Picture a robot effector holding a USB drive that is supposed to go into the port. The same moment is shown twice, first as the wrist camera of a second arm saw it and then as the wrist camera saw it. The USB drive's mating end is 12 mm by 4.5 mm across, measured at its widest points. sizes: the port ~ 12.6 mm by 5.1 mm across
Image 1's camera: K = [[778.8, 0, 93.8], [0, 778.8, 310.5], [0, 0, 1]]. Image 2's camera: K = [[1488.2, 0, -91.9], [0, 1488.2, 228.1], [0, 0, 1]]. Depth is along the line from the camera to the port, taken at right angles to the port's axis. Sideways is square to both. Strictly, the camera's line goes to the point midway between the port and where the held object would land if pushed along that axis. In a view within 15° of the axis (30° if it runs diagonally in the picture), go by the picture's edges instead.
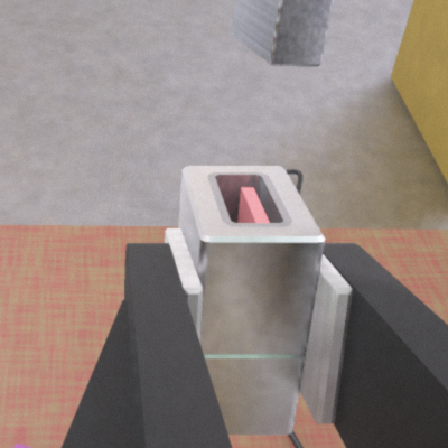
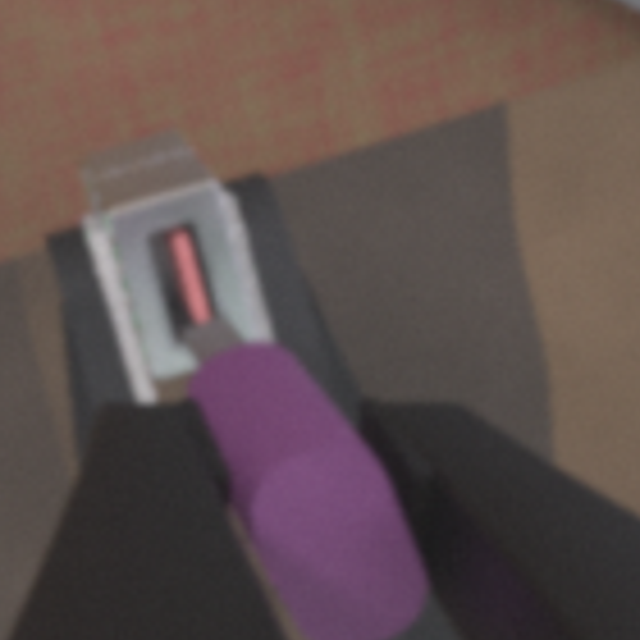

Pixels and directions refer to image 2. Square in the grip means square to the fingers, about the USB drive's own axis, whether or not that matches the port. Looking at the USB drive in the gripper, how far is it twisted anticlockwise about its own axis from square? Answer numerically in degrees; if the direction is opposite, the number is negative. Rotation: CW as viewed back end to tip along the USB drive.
+25
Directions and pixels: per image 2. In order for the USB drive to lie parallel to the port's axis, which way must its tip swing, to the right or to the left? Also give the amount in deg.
2 degrees right
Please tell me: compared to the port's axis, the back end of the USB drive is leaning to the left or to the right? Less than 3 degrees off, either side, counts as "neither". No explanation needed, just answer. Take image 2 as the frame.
neither
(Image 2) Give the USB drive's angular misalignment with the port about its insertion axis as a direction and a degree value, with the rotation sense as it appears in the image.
anticlockwise 7 deg
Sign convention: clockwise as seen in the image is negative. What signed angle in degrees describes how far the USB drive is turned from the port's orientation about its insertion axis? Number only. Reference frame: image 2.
7
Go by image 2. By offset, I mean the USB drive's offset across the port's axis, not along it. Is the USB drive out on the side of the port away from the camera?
Yes
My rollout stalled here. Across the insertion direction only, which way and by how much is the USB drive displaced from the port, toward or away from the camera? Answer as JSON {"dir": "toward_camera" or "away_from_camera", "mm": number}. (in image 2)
{"dir": "away_from_camera", "mm": 3.8}
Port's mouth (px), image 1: (247, 197)
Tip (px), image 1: (272, 50)
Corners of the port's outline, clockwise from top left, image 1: (214, 175), (260, 175), (284, 223), (231, 223)
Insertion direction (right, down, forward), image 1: [0.00, 0.86, 0.52]
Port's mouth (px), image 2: (184, 283)
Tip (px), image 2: (225, 377)
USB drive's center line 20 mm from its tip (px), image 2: (287, 470)
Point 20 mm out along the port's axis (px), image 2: (224, 357)
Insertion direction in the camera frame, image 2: [0.00, -0.29, 0.96]
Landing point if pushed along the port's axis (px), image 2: (194, 318)
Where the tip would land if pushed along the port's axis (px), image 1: (254, 213)
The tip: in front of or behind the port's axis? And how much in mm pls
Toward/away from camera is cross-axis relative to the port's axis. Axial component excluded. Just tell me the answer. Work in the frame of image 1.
3.8 mm in front
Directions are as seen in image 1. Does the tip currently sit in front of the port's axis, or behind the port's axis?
In front
